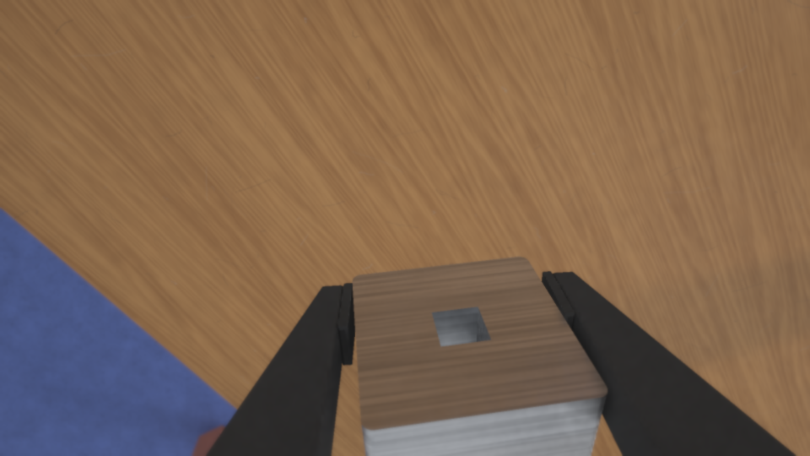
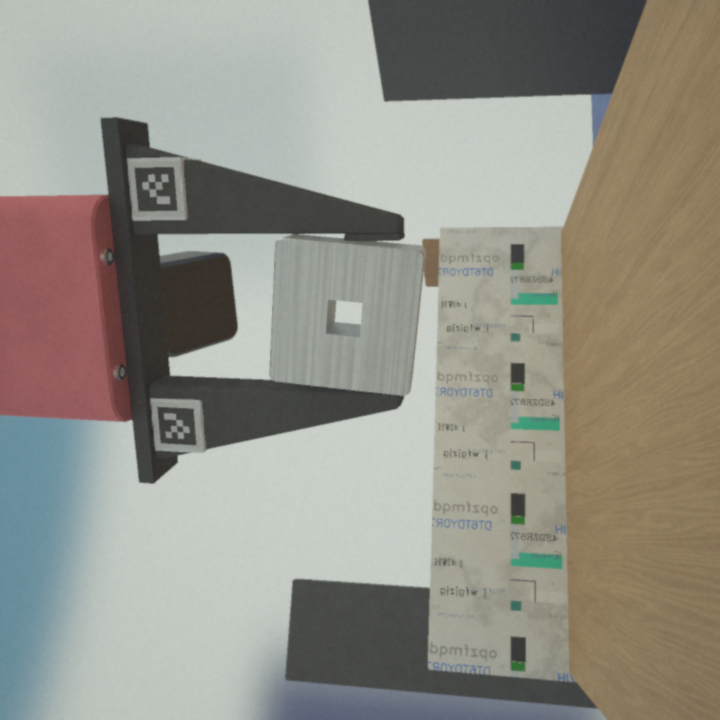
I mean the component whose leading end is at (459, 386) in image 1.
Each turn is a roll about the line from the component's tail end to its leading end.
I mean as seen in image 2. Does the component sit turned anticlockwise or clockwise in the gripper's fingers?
clockwise

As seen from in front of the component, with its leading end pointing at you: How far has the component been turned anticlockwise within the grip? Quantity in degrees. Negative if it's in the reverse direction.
-5

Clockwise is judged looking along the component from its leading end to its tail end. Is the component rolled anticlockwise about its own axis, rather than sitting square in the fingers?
no

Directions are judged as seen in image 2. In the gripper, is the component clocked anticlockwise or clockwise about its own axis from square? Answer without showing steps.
clockwise
